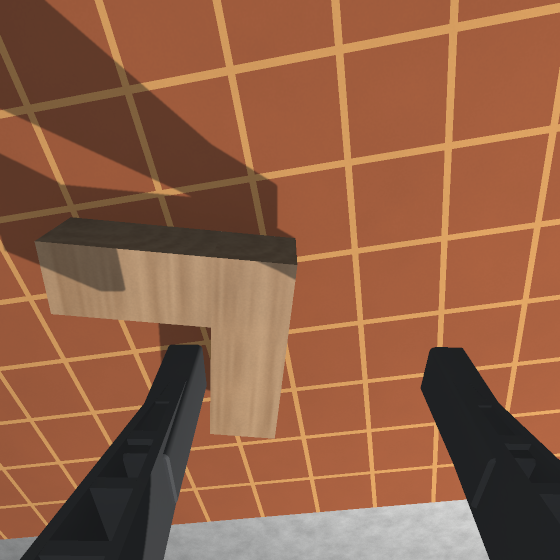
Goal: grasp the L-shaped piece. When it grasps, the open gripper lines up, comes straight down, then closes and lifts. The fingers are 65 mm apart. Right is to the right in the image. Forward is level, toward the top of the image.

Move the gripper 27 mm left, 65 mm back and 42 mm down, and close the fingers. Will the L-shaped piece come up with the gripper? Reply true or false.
true

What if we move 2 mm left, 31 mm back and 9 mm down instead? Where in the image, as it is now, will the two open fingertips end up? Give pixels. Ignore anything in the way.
(210, 414) and (393, 417)

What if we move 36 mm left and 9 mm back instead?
(91, 387) and (302, 389)

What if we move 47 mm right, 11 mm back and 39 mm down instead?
(342, 322) and (505, 324)

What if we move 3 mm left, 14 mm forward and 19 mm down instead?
(203, 294) and (404, 296)
